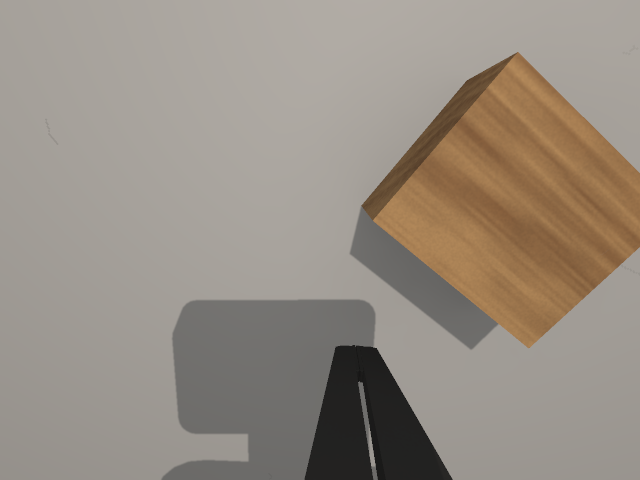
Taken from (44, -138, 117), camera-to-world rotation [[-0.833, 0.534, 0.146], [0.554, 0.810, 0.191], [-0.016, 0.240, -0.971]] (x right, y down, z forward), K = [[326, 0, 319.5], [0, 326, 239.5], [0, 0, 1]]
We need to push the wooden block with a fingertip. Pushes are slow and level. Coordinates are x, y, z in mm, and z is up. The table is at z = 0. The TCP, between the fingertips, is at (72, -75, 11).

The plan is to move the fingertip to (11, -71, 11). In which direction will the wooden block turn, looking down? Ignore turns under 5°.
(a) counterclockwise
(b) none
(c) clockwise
a

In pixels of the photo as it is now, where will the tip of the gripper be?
(513, 271)

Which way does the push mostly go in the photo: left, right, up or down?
right

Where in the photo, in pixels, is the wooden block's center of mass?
(496, 208)

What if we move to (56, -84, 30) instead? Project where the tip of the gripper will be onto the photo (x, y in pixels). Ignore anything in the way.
(387, 337)

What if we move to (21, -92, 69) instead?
(599, 321)

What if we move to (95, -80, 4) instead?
(296, 360)

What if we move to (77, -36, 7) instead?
(395, 423)
